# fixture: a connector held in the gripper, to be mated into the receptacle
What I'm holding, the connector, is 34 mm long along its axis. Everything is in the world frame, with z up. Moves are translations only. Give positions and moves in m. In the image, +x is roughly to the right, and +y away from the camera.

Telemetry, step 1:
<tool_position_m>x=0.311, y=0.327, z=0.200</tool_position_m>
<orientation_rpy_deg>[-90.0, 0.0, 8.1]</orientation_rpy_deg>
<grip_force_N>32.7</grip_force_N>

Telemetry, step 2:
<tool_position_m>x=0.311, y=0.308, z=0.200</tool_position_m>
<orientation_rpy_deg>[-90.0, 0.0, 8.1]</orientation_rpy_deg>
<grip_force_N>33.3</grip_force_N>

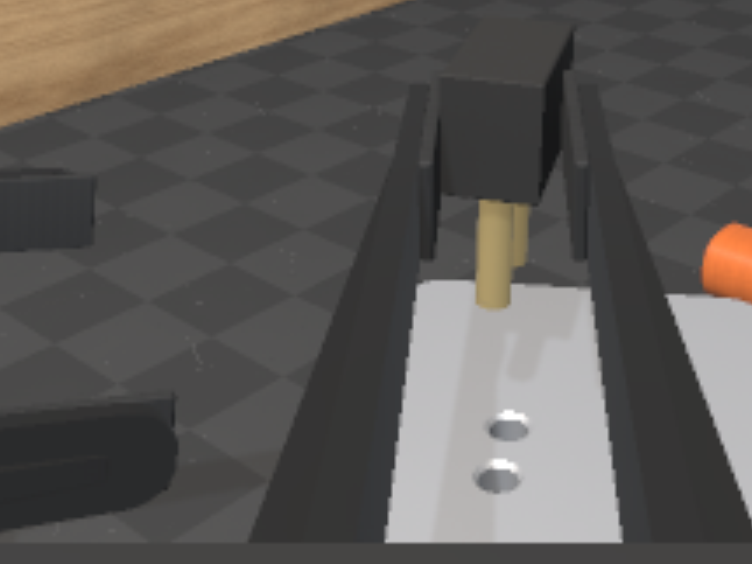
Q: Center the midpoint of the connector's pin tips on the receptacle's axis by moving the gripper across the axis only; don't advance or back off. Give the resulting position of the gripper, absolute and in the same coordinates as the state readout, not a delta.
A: x=0.311, y=0.310, z=0.200

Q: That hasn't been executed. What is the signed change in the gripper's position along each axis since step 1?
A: x=0.000, y=-0.019, z=0.000

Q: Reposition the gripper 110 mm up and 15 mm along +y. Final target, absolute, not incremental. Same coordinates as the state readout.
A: x=0.311, y=0.323, z=0.310
